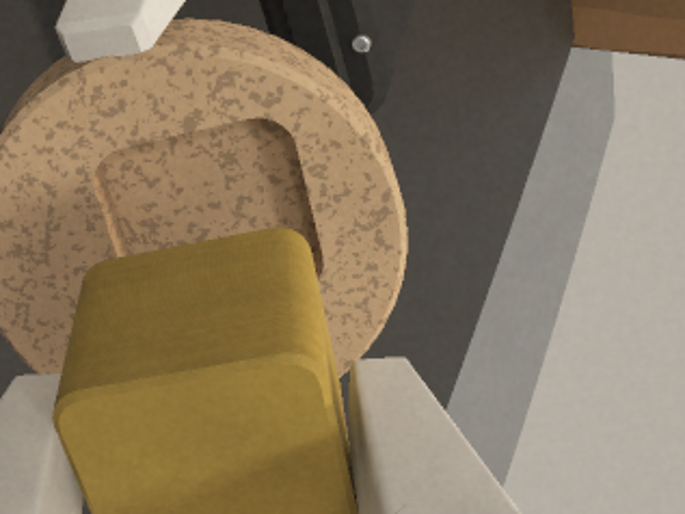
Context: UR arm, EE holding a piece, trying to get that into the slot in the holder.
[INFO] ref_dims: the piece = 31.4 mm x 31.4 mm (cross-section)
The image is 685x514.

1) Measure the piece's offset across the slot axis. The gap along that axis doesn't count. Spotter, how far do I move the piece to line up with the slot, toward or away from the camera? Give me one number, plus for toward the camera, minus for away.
-6 mm
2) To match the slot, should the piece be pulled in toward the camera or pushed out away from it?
Pushed out
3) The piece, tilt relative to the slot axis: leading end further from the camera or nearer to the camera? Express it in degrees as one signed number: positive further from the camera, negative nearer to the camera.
0
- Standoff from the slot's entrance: 44 mm
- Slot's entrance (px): (210, 224)
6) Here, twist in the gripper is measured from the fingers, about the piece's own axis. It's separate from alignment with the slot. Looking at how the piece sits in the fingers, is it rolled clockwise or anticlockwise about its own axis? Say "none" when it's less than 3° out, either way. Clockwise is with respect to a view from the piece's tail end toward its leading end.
Anticlockwise
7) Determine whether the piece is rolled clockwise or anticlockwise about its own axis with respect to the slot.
Clockwise
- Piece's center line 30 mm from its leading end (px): (212, 482)
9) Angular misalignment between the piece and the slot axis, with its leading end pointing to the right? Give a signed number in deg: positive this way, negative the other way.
0
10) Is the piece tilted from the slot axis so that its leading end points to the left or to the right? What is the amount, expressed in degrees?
0°
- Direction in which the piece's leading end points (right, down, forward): [-0.09, -0.49, 0.87]
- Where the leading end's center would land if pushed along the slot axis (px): (217, 195)
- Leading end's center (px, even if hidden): (214, 337)
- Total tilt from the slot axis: 0°
